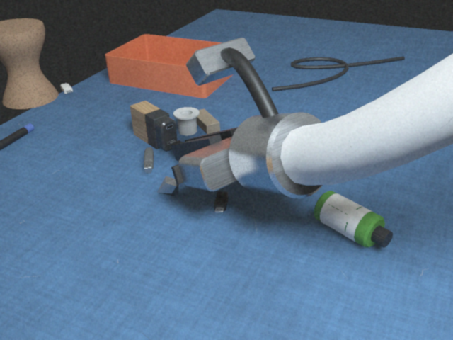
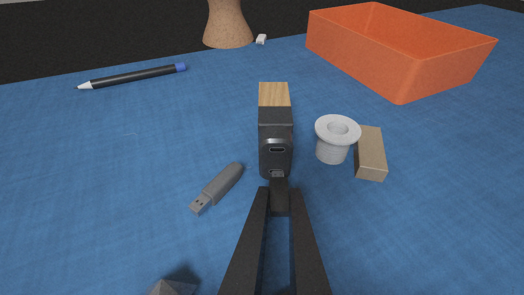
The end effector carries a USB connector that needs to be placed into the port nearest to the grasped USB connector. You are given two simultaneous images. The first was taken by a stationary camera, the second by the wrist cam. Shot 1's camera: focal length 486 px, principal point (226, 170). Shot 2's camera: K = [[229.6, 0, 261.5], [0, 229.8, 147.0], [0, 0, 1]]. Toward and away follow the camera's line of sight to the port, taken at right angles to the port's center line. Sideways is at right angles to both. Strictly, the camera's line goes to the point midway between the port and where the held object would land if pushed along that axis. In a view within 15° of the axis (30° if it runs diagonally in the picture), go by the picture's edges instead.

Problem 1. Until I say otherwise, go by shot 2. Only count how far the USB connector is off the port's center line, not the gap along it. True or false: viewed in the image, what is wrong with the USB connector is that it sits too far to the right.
True

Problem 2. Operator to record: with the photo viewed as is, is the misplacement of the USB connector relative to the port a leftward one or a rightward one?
Rightward
